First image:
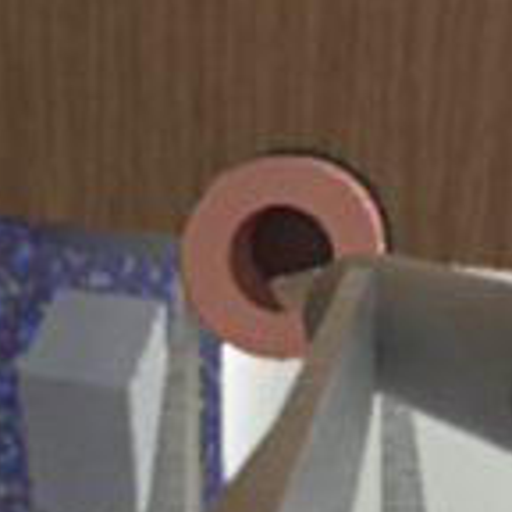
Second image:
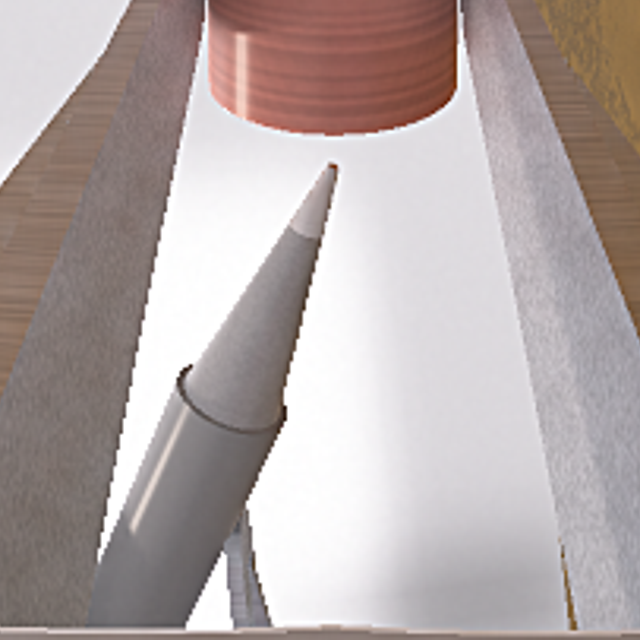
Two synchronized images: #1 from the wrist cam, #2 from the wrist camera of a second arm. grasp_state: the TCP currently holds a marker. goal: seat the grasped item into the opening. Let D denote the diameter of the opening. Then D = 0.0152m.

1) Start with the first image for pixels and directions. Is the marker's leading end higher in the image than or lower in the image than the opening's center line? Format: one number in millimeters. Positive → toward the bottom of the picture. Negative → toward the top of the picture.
3.0

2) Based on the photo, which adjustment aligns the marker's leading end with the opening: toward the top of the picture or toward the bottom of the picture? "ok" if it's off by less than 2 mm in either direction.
Up

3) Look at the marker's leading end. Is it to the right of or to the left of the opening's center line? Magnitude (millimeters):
Left, 0.2 mm

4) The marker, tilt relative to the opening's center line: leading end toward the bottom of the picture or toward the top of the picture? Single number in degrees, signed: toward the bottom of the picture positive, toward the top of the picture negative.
-1

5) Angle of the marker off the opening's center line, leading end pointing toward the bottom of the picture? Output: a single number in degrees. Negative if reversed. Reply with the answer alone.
-1

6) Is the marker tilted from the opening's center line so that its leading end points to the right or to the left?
Left
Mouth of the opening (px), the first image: (280, 258)
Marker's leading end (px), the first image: (274, 285)
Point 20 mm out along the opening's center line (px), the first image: (269, 268)
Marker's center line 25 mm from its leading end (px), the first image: (335, 306)
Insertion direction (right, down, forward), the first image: [-0.06, 0.03, 1.00]
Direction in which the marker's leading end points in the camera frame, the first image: [-0.42, 0.00, 0.91]
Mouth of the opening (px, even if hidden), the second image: (332, 85)
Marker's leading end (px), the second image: (333, 166)
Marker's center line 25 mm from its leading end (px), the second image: (259, 335)
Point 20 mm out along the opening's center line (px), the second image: (332, 236)
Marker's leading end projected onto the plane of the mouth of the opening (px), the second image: (333, 95)
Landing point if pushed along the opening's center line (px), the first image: (279, 280)
